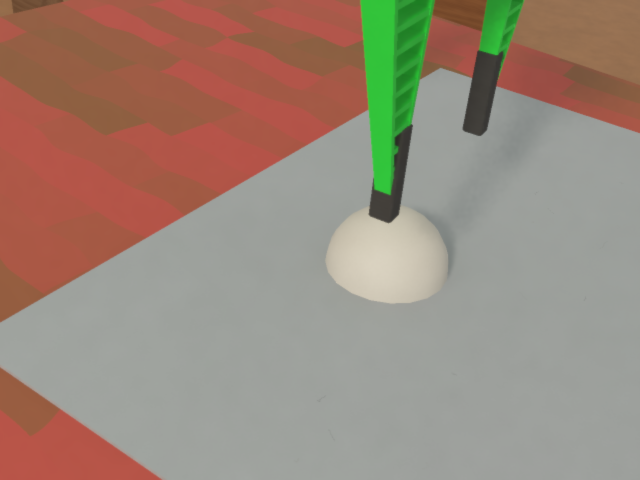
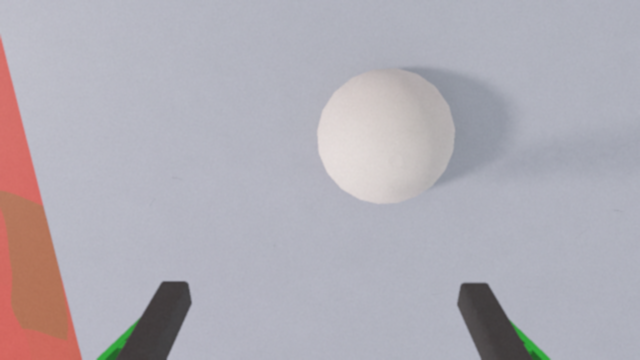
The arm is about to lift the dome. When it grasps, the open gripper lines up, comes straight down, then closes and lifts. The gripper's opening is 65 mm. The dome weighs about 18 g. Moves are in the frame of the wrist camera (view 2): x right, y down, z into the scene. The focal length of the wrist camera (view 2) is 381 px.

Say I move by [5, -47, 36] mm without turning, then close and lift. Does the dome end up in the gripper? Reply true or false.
false

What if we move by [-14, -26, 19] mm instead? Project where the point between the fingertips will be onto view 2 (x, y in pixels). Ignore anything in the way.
[274, 185]

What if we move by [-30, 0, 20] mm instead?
[220, 273]
